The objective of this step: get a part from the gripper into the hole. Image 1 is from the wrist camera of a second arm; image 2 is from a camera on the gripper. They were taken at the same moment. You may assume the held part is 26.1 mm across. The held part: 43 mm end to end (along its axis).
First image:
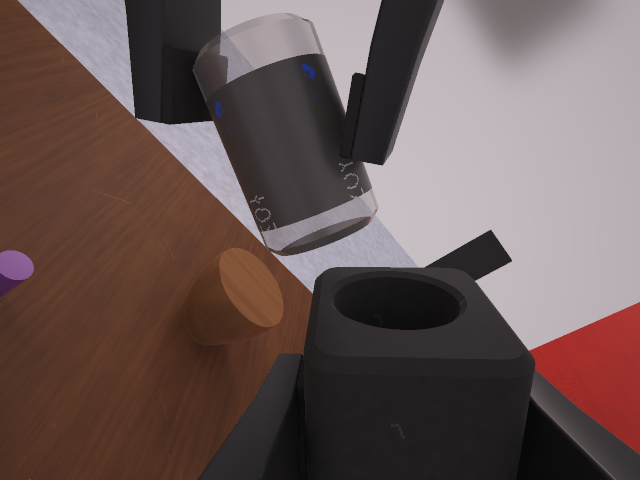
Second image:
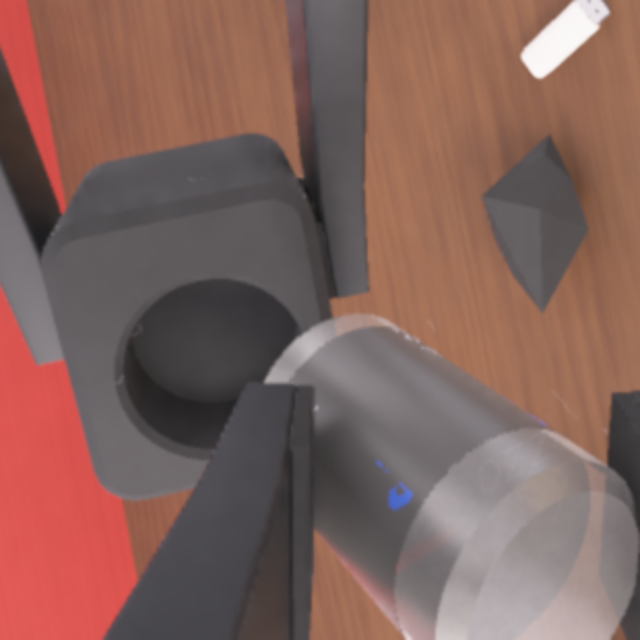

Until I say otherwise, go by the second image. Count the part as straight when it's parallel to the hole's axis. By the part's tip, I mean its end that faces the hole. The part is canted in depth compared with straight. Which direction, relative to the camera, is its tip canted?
Toward the camera
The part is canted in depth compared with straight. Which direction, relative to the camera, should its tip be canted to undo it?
Away from the camera
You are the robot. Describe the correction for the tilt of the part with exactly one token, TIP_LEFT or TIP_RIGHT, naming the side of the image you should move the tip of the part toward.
TIP_RIGHT
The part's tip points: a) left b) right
a
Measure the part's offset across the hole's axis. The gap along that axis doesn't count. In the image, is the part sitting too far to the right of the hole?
Yes
